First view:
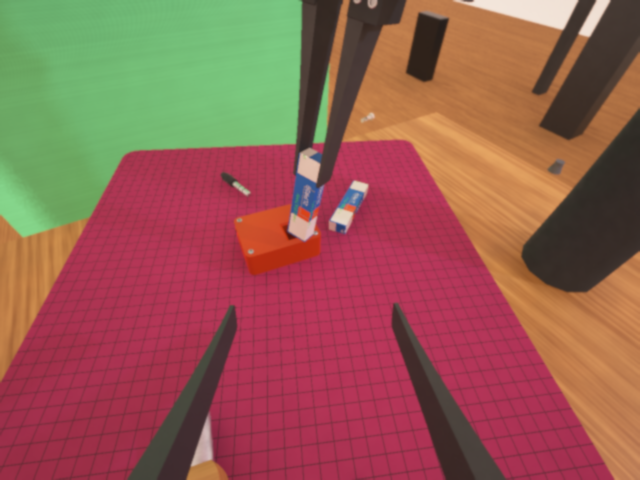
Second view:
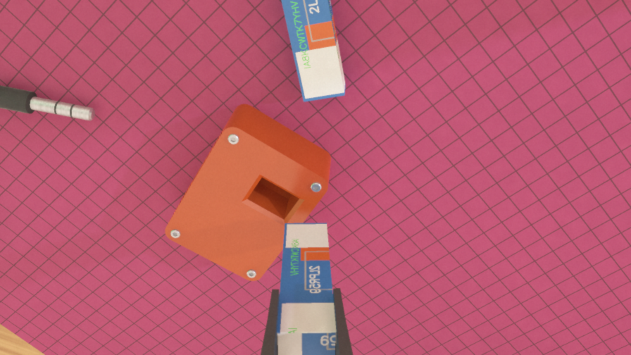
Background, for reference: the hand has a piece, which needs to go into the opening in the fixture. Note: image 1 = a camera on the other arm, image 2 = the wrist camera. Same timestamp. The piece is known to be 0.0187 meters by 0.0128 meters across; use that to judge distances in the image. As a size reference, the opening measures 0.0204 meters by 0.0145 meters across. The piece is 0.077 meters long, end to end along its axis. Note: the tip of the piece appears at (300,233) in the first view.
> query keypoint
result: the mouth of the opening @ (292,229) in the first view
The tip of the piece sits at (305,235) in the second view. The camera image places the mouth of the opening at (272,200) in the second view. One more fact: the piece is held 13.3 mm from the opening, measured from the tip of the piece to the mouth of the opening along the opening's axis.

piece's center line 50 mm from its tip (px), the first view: (309,186)
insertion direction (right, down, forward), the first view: [-0.02, 0.68, 0.74]
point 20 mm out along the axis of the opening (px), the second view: (266,225)
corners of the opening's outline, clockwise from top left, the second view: (261,179), (299,200), (283,221), (246,201)
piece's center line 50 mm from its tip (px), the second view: (306,299)
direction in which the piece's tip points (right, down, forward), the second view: [-0.02, -0.37, 0.93]
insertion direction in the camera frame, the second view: [0.08, -0.49, 0.87]
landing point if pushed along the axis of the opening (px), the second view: (308,219)
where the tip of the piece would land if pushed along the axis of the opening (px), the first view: (300,243)
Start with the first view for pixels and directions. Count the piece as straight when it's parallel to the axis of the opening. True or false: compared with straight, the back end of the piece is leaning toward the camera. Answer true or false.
false
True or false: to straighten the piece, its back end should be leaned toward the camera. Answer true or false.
true
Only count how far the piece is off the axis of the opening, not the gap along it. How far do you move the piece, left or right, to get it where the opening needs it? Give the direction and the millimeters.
6.9 mm left
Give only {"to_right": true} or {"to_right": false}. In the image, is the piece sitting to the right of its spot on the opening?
{"to_right": true}
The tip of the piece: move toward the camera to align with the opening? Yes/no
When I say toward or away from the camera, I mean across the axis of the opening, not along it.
no
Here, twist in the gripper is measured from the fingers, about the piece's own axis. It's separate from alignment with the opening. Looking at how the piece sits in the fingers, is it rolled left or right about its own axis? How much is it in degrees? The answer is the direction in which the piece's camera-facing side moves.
0 degrees
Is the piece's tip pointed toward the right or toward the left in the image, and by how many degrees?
Toward the left, 9°
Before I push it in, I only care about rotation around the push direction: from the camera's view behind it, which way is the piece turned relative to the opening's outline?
Counterclockwise
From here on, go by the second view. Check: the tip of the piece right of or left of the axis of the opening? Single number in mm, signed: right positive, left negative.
18.2
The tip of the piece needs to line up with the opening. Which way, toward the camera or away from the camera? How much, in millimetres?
toward, 5.9 mm
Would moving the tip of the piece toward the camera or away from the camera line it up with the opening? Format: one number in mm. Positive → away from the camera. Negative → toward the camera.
-5.9
